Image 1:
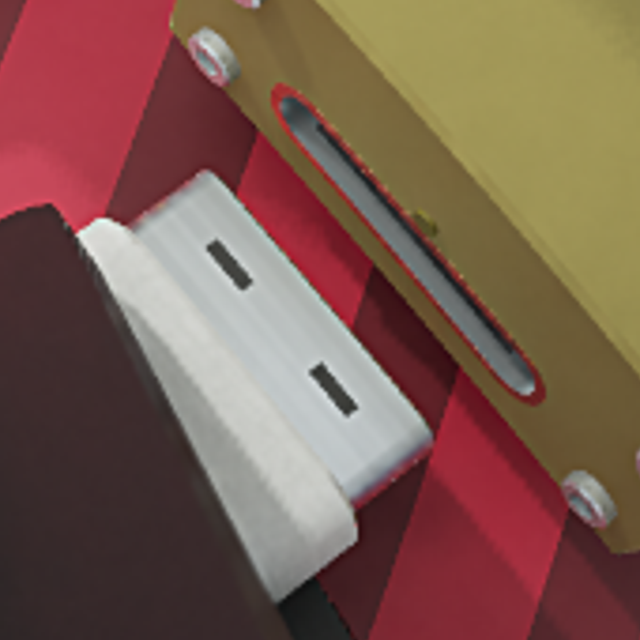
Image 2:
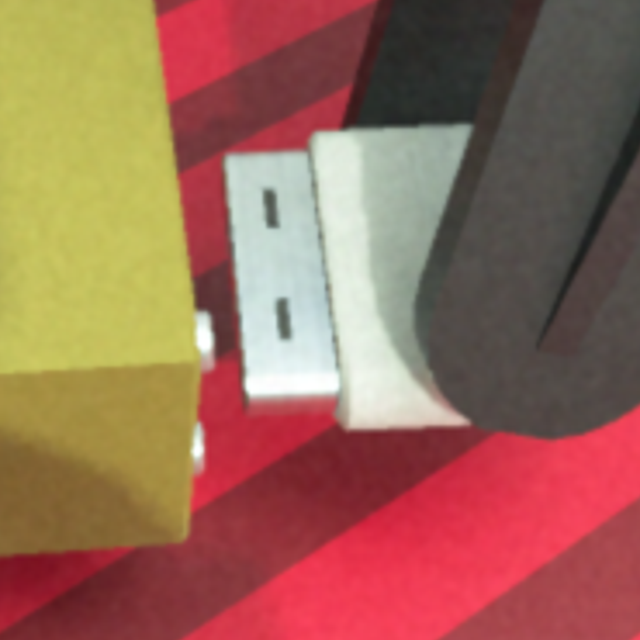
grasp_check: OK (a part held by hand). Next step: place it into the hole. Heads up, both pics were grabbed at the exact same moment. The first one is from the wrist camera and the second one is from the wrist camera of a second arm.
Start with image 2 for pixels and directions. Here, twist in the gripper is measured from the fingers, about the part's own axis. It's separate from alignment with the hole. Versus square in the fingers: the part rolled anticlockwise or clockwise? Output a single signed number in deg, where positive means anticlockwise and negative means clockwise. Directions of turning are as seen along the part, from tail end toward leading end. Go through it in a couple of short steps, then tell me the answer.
Across its leading end, its midline runs from (221, 161) to (244, 411)
Square in the fingers, that would run from (219, 216) to (247, 356)
So it's rolled about 30° anticlockwise
Final answer: 30
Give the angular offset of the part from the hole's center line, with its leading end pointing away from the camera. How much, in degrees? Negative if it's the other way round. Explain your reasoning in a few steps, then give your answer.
Leading end at (232, 280)
10 mm back along its center line: (345, 274)
If it were straight, that would be at (344, 273)
The difference has a component of 1.0 px nearer to the camera
At about 2.27 px/mm, that's 1.0 / 2.27 = 0.4 mm
Its tail end leans asin(0.4 / 10) = 2° that way, so its leading end points further from the camera
Final answer: 2
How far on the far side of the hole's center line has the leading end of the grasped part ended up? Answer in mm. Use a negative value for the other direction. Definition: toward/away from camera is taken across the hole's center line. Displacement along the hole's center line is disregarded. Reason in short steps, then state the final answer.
Image 2: leading end at (232, 280), hole at (162, 237)
Image 1: leading end at (317, 307), hole at (407, 244)
Let g be the gap along the axis, d the offset away from image 2's camera, and s the offset downward in image 2
s ≈ 4.1 mm
In image 2 it looks 6.0 mm out along the axis: 1.0 g - 0.08 d = 6.0
In image 1 it looks -0.6 mm across the axis (down is positive): 0.66 d - 0.75 s = -0.6
Solving: g = 6.3 mm, d = 3.7 mm
Final answer: 3.7
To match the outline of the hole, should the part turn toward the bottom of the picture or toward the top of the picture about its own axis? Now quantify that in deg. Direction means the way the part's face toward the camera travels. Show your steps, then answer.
Across its leading end, its midline runs from (221, 161) to (244, 411)
Matched to the hole, that would run from (220, 171) to (245, 402)
So it's rolled about 7° toward the bottom of the picture
Final answer: Up, 7 degrees
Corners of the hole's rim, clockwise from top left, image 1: (289, 85), (544, 384), (518, 399), (276, 113)
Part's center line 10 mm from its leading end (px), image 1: (208, 390)
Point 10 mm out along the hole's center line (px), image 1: (300, 333)
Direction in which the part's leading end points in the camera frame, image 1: [0.81, -0.58, 0.12]
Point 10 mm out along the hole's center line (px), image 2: (277, 230)
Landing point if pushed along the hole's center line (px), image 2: (161, 284)
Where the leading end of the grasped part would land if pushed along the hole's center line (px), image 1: (381, 254)
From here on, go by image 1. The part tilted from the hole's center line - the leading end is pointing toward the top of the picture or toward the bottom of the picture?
Down
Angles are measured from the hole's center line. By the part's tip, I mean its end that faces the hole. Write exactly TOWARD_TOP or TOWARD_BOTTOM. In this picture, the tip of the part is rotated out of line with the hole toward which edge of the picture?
TOWARD_BOTTOM
